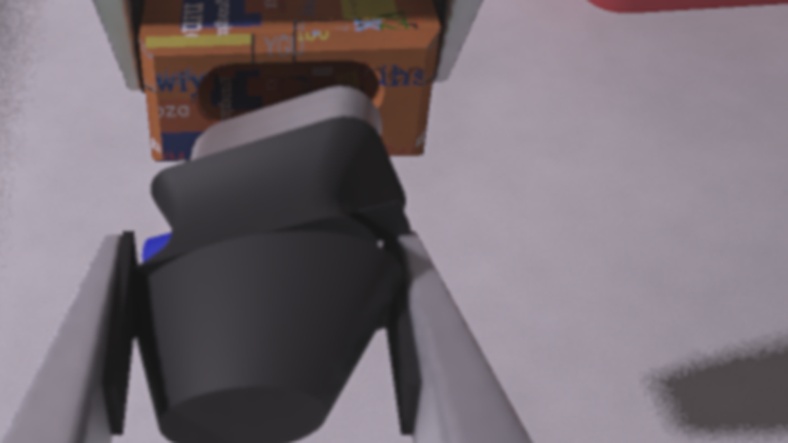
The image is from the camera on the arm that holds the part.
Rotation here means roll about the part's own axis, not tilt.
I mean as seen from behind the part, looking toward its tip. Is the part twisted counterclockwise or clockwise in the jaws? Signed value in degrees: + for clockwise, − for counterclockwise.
-23.3
